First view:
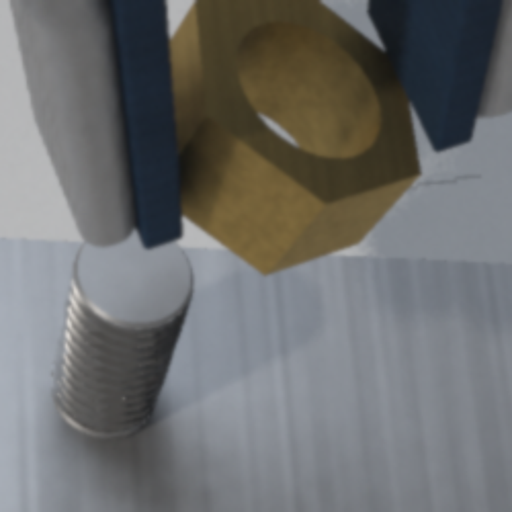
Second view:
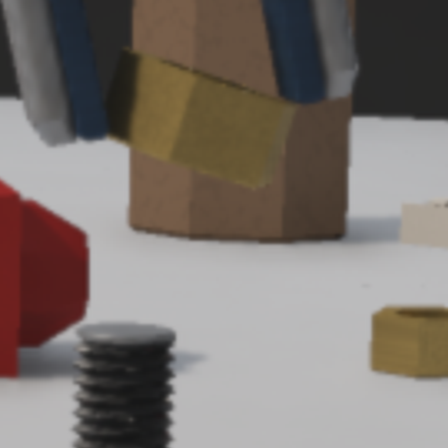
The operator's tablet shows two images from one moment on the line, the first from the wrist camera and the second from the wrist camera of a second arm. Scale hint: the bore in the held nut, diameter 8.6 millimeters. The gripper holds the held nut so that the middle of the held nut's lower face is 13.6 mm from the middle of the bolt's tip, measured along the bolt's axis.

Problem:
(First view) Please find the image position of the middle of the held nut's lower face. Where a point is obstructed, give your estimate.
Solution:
(249, 168)
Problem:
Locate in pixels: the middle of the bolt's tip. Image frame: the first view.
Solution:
(134, 272)
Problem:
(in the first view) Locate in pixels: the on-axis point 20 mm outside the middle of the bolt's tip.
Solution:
(189, 61)
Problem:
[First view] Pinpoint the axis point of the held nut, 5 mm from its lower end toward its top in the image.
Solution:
(293, 111)
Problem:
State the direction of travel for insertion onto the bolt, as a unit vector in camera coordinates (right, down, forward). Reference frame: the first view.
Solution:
[-0.19, 0.35, 0.92]
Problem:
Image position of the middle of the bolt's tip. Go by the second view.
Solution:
(125, 329)
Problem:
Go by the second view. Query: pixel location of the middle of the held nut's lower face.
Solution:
(184, 161)
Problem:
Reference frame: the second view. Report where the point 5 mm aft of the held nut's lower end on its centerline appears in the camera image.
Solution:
(204, 99)
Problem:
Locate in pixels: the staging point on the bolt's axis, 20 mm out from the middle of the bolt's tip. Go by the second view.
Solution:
(132, 73)
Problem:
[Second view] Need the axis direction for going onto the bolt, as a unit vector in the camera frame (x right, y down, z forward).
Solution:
[-0.06, 0.99, 0.13]
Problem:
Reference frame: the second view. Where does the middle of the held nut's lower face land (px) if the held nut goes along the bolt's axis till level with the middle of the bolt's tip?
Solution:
(179, 335)
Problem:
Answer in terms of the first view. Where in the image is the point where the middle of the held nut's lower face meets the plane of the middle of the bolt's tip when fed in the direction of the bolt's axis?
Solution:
(205, 298)
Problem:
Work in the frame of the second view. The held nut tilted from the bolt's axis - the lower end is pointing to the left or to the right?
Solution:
left
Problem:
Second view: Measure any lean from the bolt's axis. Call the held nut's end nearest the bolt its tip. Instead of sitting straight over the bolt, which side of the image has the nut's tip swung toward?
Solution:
Left
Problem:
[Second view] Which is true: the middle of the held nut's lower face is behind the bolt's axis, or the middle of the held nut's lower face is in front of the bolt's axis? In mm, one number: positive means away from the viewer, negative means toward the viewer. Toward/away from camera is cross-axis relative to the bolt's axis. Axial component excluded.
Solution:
-2.4
